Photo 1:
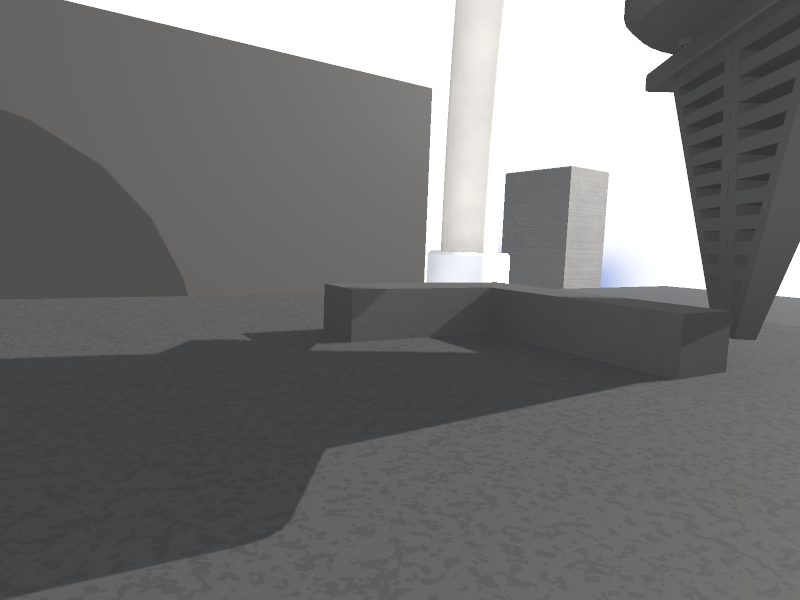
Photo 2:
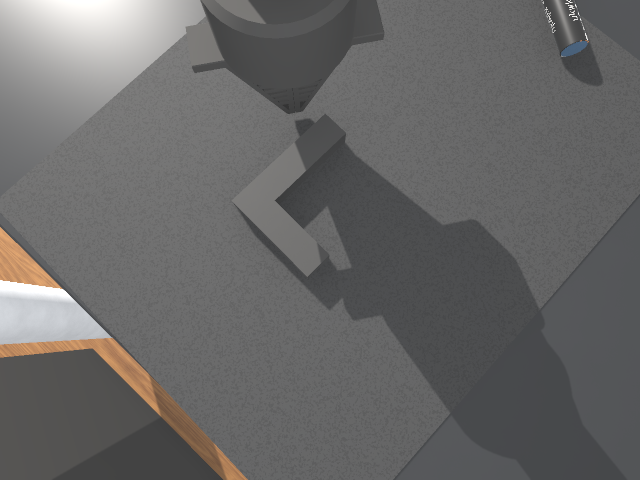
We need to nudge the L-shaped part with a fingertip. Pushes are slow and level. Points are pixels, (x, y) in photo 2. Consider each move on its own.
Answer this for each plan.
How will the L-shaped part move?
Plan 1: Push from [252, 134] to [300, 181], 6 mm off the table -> It slides, and turns clockwise by about 25° (seen from above).
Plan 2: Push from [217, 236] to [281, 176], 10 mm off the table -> It slides, and turns clockwise by about 30° (seen from above).
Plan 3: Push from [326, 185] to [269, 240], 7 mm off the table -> It slides, and turns clockwise by about 15° (seen from above).
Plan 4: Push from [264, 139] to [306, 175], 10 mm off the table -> It slides, and turns clockwise by about 25° (seen from above).
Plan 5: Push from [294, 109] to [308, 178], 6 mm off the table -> It slides, and turns clockwise by about 30° (seen from above).
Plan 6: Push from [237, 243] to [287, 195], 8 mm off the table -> It slides along with almost no turn.
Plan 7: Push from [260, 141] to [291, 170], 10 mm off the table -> It slides, and turns clockwise by about 15° (seen from above).
